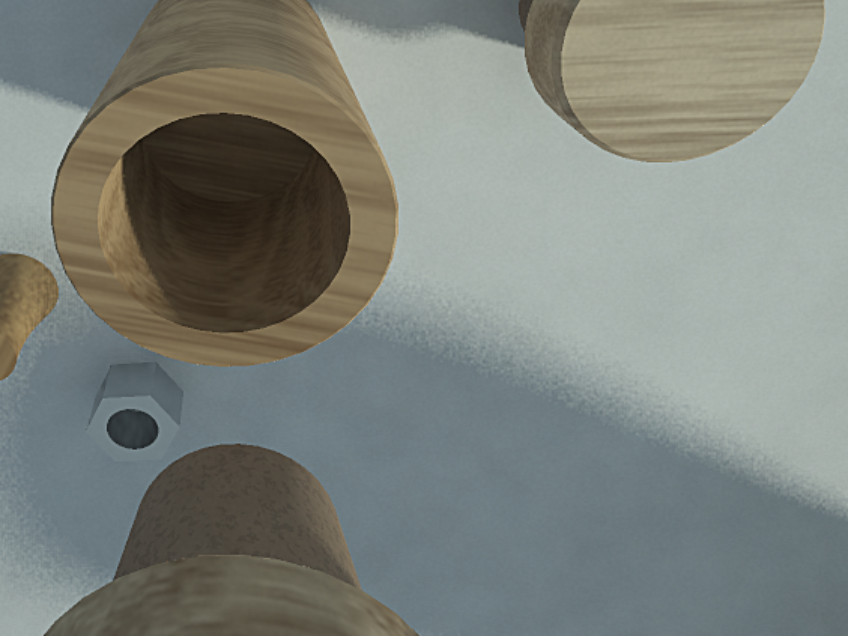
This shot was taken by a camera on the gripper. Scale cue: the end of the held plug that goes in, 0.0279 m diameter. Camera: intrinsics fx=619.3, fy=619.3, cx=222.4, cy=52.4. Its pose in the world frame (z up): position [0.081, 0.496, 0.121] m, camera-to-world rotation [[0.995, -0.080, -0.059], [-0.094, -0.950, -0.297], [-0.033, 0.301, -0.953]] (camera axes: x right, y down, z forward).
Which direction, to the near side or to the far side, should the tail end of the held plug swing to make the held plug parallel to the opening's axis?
far side
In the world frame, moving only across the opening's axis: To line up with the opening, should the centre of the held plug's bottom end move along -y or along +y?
+y
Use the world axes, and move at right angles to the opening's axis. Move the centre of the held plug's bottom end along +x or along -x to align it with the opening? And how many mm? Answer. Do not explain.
+x, 1 mm
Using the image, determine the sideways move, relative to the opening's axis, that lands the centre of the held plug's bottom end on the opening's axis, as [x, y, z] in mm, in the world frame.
[1.4, 35.2, 0.0]
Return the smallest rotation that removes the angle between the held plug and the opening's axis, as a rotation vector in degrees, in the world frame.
[9, -1, 0]
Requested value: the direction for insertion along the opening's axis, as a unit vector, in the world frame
[0.00, 0.00, -1.00]
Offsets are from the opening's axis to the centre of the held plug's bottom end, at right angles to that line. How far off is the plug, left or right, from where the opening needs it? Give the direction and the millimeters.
3 mm right
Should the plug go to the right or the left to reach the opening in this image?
The left
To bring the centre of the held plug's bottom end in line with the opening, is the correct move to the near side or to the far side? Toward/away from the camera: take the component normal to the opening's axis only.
near side
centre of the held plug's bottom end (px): (237, 535)
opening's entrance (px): (223, 229)
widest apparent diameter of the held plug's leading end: 205 px
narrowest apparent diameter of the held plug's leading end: 178 px
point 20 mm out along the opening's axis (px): (215, 367)
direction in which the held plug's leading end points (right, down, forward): [0.03, -0.14, 0.99]
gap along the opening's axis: 9 mm
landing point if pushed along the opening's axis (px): (237, 463)
